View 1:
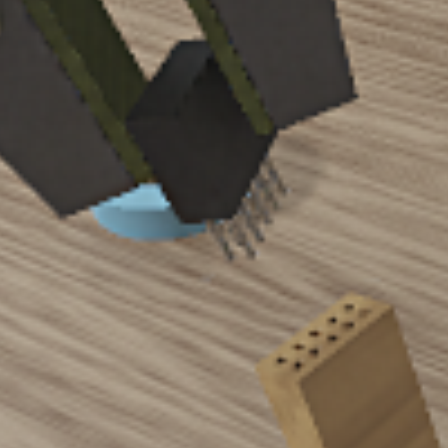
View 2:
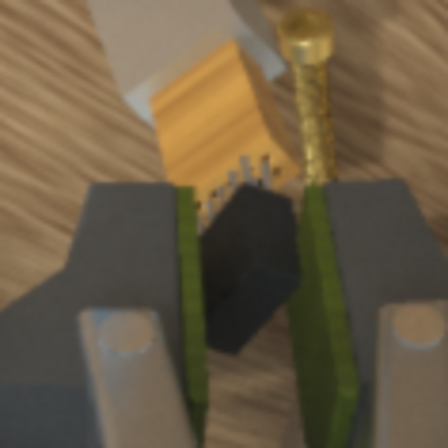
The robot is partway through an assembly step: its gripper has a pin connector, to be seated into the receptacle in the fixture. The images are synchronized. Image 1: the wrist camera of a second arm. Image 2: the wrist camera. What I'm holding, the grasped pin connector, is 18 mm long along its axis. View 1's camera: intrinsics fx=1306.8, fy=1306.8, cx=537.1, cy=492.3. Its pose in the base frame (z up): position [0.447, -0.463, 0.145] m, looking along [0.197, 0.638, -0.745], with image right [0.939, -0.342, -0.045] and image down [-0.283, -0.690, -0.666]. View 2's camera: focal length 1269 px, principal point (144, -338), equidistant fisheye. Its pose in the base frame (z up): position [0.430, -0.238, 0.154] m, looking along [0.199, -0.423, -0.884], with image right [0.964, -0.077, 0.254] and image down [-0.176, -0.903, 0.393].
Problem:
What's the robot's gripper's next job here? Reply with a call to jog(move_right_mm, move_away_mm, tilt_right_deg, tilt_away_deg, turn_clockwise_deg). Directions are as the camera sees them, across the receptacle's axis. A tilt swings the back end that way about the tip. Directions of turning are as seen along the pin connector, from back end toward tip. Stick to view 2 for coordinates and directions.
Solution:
jog(0.9, 8.5, 8, -4, 25)

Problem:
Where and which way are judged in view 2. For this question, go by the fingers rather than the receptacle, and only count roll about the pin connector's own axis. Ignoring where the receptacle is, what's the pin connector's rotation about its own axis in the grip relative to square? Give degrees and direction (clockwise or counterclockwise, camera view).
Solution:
25.2° clockwise

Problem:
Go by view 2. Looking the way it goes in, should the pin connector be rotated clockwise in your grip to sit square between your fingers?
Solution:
No
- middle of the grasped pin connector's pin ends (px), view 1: (258, 225)
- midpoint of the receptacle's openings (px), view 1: (324, 335)
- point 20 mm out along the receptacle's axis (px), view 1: (258, 163)
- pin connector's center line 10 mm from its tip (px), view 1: (213, 146)
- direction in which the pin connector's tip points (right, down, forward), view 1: [0.29, 0.63, 0.72]
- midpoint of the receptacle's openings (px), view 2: (238, 189)
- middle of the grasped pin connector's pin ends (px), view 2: (231, 191)
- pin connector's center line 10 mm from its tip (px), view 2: (237, 256)
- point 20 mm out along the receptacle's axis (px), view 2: (273, 298)
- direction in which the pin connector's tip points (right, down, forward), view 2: [-0.02, -0.35, 0.94]
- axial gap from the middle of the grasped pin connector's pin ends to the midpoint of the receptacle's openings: 10 mm
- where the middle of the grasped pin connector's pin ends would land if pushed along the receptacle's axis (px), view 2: (215, 138)
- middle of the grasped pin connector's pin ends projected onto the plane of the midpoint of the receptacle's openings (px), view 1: (290, 307)

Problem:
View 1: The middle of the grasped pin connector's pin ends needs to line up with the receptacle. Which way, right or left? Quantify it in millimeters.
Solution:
right, 2 mm

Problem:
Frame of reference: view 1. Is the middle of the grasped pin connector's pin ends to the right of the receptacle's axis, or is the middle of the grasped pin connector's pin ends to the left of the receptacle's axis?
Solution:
left
